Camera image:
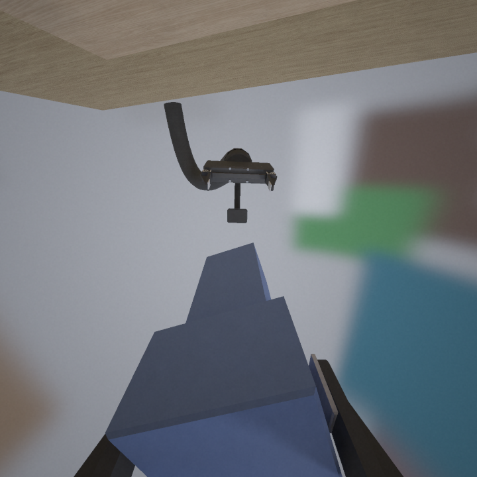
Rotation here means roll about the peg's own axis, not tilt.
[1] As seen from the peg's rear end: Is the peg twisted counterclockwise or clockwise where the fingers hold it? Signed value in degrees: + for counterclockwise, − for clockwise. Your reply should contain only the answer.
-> +19

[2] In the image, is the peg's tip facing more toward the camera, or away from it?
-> Away
